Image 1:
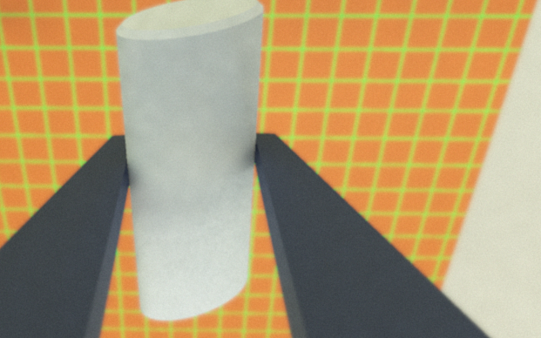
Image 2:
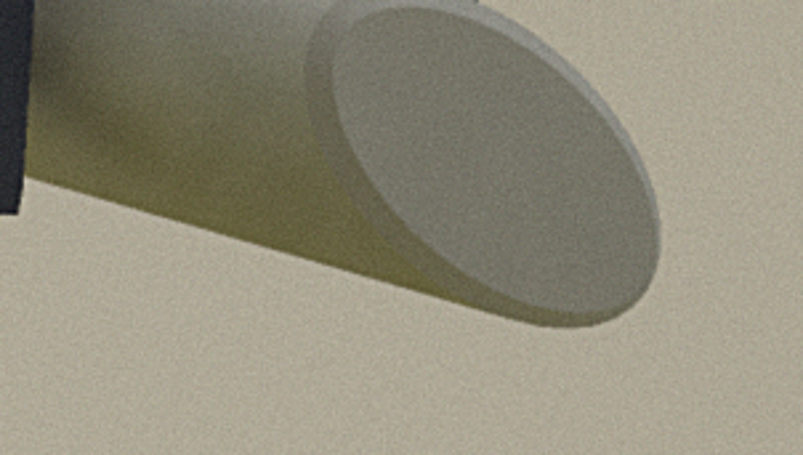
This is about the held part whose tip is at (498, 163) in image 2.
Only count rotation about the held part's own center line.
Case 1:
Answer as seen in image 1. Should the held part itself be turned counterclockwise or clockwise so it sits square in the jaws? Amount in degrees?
Clockwise, 29.8°
